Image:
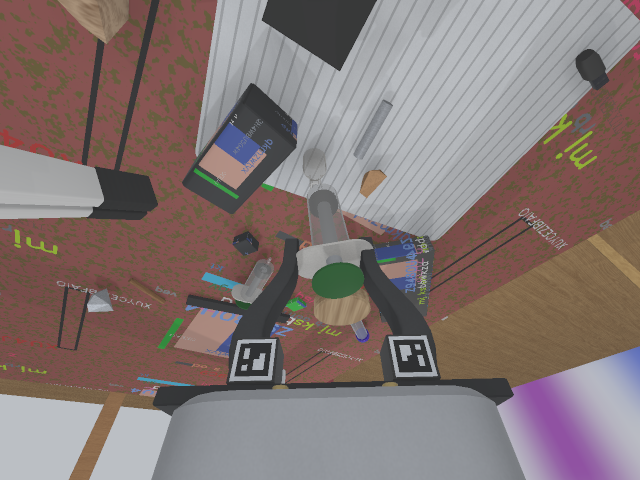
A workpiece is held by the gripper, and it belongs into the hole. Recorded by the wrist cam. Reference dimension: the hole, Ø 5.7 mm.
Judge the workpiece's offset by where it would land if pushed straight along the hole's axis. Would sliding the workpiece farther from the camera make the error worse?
No

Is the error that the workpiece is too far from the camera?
No

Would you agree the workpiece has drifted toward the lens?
Yes

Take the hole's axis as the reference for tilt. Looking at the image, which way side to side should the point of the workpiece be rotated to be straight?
Right

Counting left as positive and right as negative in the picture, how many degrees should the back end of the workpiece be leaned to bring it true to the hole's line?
4°

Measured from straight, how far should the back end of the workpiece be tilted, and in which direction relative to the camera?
2°, away from the camera

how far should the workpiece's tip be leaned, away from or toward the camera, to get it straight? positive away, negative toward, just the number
-2°

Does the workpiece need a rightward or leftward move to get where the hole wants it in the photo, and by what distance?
Leftward, 3 mm

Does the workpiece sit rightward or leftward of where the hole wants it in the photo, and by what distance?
Rightward, 3 mm

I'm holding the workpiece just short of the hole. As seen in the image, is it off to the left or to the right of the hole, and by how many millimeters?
To the right, 3 mm
